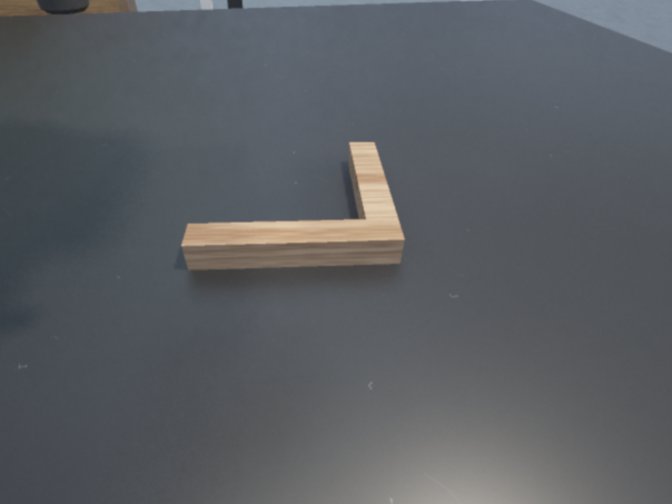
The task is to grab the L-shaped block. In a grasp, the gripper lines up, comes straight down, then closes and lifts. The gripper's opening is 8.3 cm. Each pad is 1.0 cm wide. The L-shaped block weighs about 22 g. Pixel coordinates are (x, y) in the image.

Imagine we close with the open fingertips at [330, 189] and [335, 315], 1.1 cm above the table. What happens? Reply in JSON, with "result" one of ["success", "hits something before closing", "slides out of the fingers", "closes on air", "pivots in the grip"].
{"result": "success"}
